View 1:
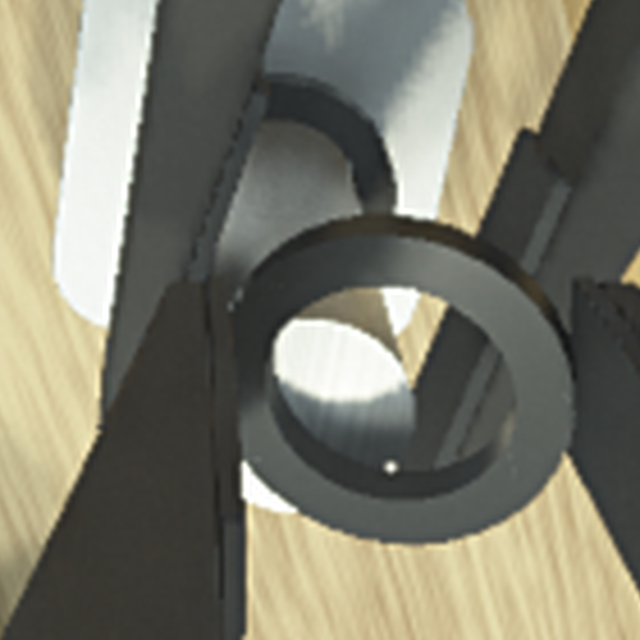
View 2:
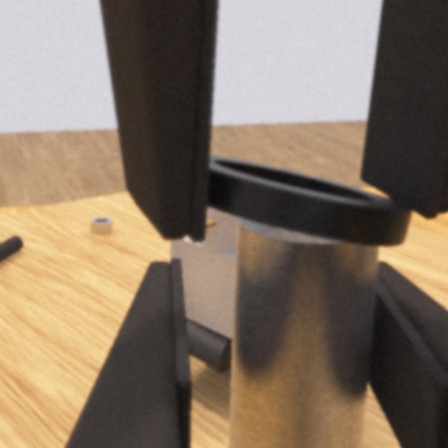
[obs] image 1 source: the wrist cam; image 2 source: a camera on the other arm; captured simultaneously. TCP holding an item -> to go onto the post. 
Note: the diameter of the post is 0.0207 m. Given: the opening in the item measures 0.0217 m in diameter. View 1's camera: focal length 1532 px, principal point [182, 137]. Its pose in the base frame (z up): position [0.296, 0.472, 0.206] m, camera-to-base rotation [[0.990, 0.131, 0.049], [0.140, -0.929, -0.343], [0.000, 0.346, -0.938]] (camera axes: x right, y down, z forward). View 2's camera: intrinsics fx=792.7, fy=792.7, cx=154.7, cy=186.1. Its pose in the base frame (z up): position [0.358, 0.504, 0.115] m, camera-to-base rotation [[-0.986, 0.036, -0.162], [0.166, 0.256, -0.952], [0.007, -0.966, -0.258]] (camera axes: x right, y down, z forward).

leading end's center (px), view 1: [395, 369]
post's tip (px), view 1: [304, 418]
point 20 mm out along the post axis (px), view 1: [322, 545]
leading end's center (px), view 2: [284, 212]
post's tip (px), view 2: [307, 220]
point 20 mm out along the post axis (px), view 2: [316, 83]
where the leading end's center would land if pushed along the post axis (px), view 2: [283, 240]
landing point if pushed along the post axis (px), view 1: [389, 348]
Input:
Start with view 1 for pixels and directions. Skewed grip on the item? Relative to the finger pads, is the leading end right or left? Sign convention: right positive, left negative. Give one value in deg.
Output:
14
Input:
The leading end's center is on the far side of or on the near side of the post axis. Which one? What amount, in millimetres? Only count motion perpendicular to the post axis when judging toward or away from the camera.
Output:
5.6 mm to the near side
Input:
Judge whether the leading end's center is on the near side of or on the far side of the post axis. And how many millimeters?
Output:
5.6 mm to the near side
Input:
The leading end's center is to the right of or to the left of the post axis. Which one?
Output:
right
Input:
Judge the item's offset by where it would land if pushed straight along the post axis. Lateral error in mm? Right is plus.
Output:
9.0 mm
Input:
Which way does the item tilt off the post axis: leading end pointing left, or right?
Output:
right
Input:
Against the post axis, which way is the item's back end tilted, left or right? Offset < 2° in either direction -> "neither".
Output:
left
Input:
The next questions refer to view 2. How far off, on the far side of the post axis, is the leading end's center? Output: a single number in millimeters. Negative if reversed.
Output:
-10.1
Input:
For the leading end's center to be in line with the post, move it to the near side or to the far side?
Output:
far side
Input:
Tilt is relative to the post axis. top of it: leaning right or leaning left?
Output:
right
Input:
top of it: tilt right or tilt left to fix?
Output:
left
